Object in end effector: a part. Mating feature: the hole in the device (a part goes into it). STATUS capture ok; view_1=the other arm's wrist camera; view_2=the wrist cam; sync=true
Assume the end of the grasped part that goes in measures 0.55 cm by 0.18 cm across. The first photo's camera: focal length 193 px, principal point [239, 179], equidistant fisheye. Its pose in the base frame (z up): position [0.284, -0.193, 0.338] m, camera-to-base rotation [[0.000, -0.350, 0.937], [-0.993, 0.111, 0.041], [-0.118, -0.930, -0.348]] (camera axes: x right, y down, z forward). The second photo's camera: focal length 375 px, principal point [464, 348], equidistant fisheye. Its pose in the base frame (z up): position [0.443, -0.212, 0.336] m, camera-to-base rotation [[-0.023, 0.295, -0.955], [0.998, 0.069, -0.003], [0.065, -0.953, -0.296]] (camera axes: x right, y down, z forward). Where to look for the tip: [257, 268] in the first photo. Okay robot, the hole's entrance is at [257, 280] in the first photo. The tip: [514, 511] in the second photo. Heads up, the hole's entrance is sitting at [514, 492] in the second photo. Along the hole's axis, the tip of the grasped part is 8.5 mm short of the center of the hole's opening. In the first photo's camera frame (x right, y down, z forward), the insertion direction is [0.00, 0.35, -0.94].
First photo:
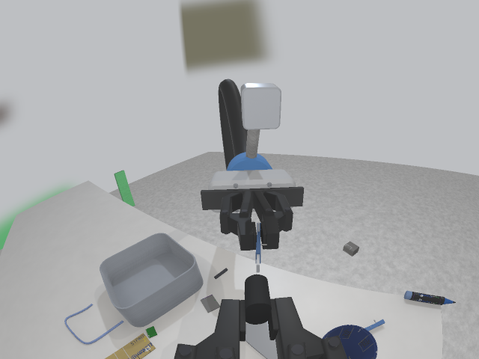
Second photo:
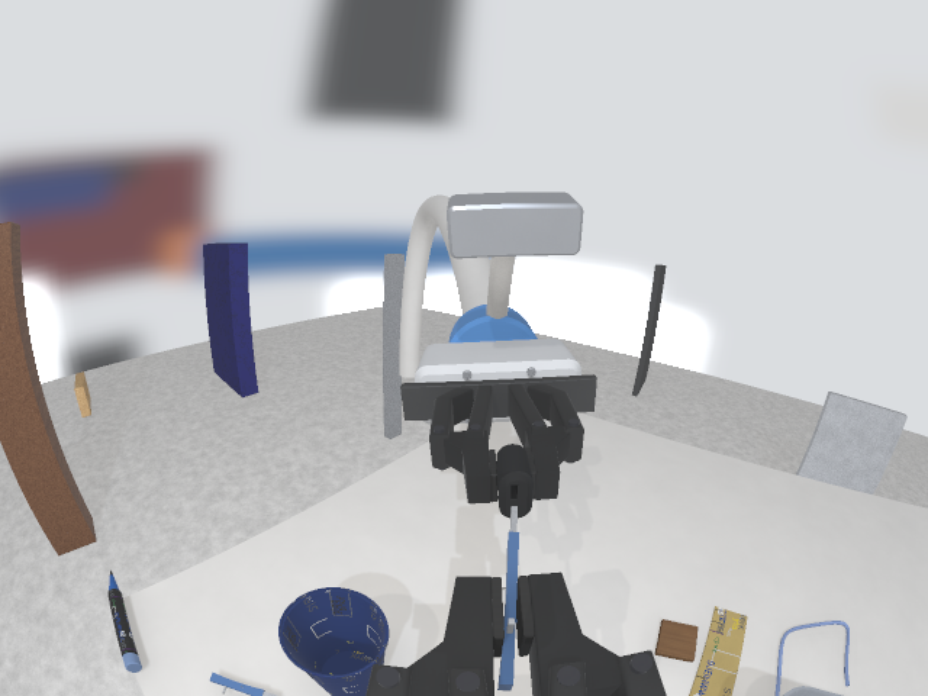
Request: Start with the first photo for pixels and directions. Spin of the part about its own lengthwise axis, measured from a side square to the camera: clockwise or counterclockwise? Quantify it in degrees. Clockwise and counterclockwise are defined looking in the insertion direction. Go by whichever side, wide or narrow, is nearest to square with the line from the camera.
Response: Hard to tell from this view: probably between 18.0 deg clockwise and 18.0 deg counterclockwise. A closer look or another angle would help.
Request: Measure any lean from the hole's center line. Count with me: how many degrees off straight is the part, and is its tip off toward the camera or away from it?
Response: 9.9 degrees, toward the camera.
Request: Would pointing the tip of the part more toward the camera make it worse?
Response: Yes
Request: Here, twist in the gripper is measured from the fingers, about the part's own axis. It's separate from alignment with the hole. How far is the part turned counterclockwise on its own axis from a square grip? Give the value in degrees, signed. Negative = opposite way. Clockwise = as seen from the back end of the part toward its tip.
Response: 0.4
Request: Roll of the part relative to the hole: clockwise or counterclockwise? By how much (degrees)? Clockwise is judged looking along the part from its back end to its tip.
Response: Clockwise, 2.1 deg
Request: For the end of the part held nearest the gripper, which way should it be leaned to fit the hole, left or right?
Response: left
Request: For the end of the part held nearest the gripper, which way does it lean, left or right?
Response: right
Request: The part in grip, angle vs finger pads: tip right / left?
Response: Left
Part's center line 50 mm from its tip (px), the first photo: [258, 229]
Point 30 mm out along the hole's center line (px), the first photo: [254, 243]
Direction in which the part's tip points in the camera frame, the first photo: [-0.10, 0.19, -0.98]
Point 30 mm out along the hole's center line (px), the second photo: [523, 563]
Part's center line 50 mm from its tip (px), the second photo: [506, 673]
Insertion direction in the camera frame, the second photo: [0.02, -0.30, 0.95]
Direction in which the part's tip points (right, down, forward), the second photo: [0.11, -0.45, 0.89]
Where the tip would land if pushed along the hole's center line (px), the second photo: [511, 493]
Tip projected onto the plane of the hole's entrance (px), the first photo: [259, 280]
